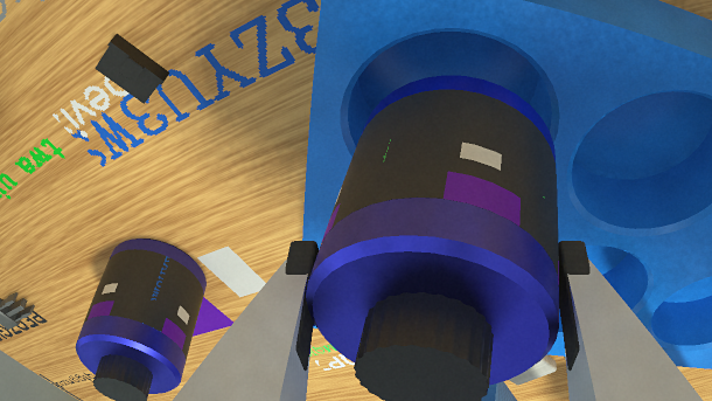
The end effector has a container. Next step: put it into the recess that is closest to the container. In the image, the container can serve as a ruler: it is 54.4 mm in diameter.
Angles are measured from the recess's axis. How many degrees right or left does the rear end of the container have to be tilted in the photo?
7° right.
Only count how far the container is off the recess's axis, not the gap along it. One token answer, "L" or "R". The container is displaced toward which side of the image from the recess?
R
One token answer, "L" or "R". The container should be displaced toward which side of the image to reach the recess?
L
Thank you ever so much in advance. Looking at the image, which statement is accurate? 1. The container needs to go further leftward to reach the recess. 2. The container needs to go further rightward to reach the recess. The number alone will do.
1
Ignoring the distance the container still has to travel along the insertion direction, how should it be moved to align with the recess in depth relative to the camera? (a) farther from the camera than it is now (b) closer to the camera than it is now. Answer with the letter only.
b
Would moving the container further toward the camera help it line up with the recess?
Yes
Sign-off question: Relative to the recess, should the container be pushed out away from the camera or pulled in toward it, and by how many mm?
In toward the camera, 2.1 mm
